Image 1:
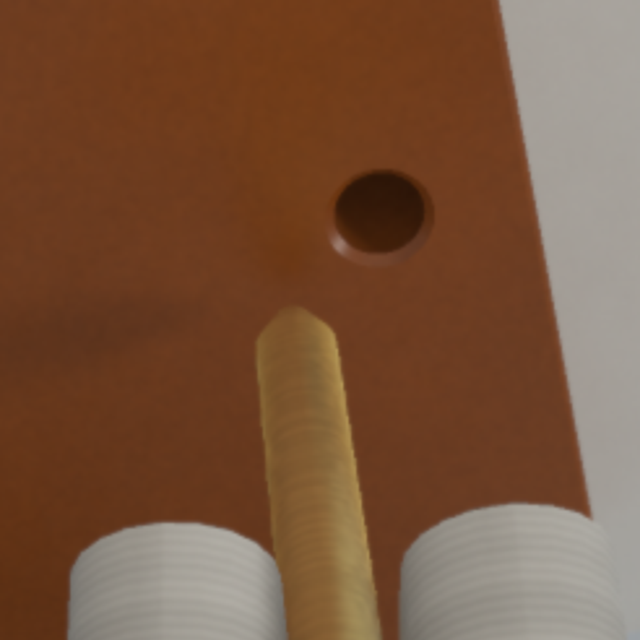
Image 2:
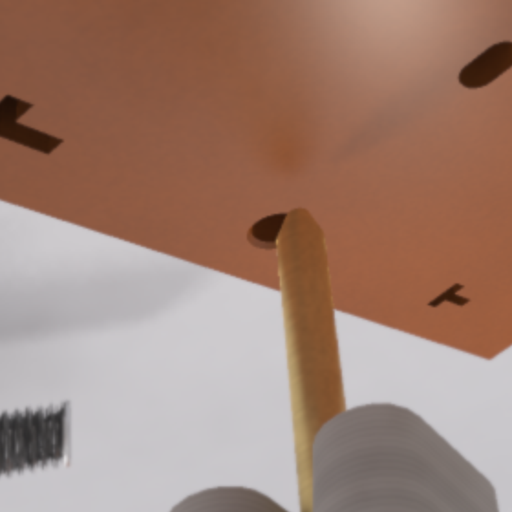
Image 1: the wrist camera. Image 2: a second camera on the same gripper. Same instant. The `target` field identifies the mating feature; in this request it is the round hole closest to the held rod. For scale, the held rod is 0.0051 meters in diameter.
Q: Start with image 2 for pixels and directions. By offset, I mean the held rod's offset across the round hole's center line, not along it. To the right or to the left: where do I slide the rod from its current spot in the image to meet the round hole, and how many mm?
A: To the left, 2.5 mm
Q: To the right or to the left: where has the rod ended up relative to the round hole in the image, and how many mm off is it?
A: To the right, 2.5 mm
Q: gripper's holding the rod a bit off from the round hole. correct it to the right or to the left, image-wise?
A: to the left
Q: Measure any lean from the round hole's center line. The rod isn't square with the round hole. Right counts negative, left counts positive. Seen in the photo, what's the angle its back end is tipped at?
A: 3°
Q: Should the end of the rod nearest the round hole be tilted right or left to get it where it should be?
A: left
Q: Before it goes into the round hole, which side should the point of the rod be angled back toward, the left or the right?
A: It should be angled back toward the left.
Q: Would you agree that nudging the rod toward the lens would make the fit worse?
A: Yes
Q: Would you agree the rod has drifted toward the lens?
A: Yes
